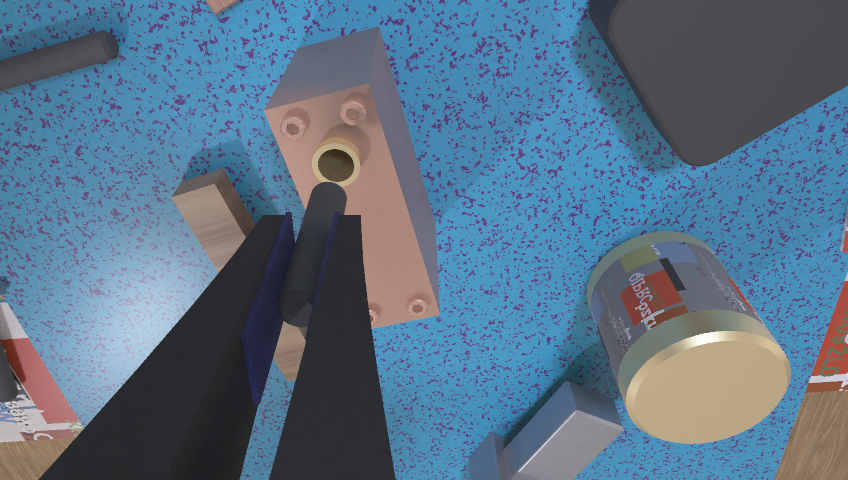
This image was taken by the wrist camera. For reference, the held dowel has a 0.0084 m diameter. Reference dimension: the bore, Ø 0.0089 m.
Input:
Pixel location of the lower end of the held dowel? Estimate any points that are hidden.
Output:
(329, 195)
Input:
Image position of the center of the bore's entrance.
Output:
(336, 165)
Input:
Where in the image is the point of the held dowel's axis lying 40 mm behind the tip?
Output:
(302, 299)
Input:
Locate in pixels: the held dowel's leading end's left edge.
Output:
(316, 192)
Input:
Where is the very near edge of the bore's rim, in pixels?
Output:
(339, 149)
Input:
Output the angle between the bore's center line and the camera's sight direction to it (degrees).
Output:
27 degrees
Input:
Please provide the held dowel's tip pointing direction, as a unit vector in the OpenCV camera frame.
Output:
[0.00, -0.54, 0.84]
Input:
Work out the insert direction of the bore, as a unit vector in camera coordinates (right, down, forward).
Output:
[0.00, -0.56, 0.83]
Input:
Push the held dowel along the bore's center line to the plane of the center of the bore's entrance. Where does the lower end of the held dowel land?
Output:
(334, 175)
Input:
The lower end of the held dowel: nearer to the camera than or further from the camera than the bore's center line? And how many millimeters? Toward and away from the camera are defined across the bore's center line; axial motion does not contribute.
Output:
Further, 3 mm
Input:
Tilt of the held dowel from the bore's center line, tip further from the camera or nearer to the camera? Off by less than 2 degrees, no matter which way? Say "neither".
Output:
neither
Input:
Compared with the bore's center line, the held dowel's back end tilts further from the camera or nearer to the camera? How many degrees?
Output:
Nearer, 1 degree
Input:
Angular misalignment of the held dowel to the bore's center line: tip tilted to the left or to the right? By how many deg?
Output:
Right, 1 degree
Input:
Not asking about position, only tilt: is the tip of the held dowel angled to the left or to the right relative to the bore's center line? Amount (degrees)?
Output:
Right, 1 degree
